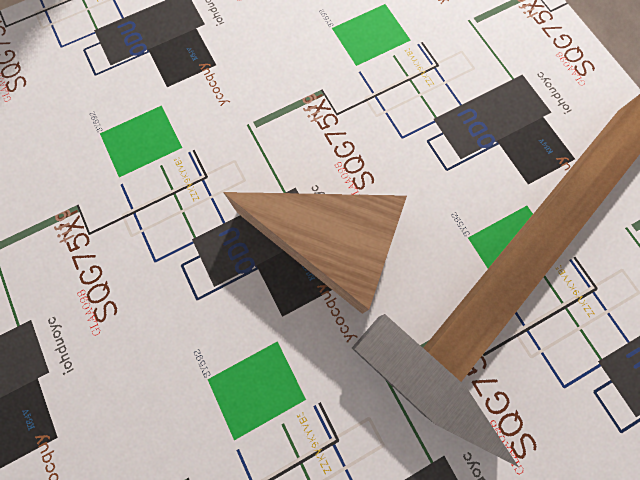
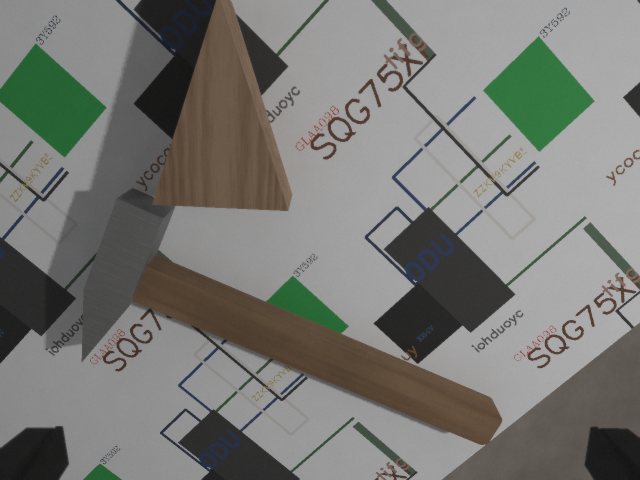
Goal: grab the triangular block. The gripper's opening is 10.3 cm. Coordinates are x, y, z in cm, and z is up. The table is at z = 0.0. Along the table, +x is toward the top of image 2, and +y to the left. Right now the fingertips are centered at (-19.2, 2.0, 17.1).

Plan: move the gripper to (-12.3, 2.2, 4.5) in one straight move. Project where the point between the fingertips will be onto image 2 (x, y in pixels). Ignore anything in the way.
(320, 72)

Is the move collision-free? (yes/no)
yes

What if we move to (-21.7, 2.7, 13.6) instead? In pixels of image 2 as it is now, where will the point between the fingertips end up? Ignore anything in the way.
(297, 439)

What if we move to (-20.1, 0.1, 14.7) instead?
(402, 412)

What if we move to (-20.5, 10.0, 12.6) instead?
(40, 378)

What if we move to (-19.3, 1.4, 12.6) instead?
(345, 342)

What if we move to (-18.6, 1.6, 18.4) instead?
(346, 462)

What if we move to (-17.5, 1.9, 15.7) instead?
(327, 334)
